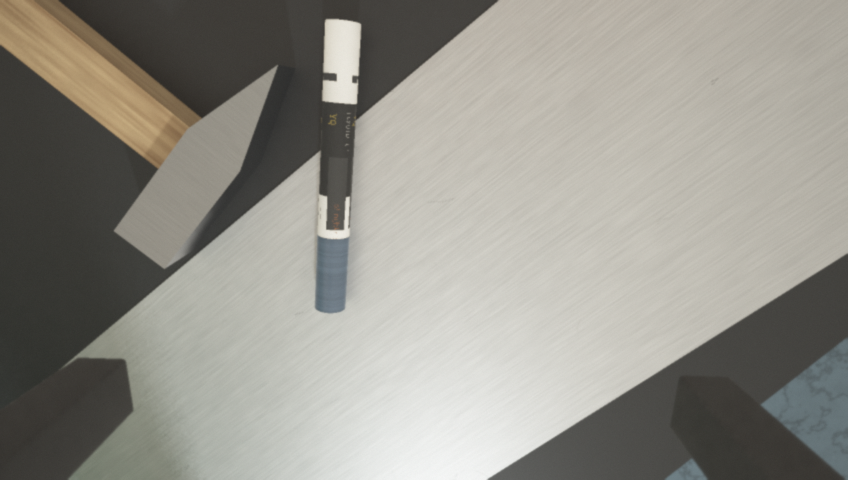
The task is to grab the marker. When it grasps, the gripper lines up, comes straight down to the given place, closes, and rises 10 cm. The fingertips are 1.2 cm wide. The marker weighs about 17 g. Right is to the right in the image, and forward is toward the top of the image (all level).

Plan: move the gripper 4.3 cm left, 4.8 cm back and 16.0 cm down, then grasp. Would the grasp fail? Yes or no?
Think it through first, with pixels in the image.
Open fingertips: (240, 297) and (440, 303)
Their height above the table: 0.7 cm
Way in: clear.
The fingers overlap it by 0.9 cm from their tips.
Width at the pads: 1.0 cm
Once gripped, the pads press on it head-on.
Weight: about 17 g
Center of mass: (336, 176), 6.6 cm horizontally from the middle of where it's gripped
The pads can hold that.
Answer: No

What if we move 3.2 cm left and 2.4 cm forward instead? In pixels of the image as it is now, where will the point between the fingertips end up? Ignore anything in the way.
(221, 275)

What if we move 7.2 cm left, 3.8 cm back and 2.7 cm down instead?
(142, 459)

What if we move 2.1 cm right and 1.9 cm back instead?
(505, 475)

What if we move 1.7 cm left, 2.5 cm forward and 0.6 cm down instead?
(312, 262)

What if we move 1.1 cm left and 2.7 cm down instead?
(363, 331)

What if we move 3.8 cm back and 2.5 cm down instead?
(408, 466)

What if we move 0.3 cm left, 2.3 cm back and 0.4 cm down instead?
(387, 475)
